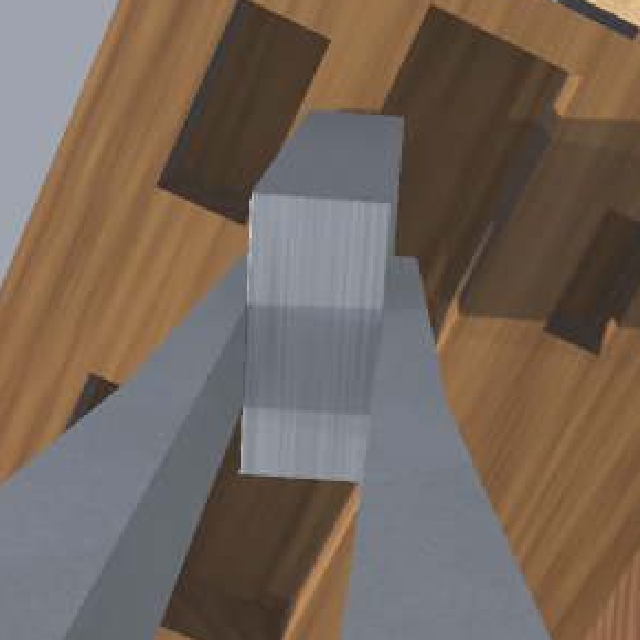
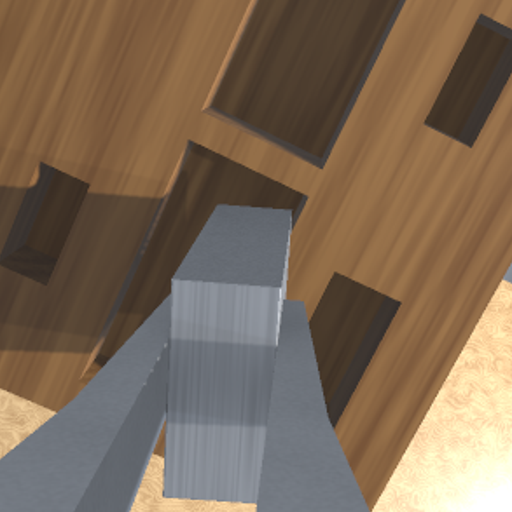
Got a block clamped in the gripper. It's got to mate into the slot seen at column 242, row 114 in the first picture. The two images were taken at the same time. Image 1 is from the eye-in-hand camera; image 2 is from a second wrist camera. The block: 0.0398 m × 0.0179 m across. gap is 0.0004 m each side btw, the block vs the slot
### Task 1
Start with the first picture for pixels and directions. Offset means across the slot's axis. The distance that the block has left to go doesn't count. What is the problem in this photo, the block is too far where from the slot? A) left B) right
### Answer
B

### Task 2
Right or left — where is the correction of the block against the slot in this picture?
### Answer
Left

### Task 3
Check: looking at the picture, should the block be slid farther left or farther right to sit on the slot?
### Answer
Farther left

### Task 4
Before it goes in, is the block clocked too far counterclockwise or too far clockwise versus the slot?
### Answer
counterclockwise

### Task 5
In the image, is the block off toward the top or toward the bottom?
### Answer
Bottom

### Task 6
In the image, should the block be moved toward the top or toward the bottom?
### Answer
Top
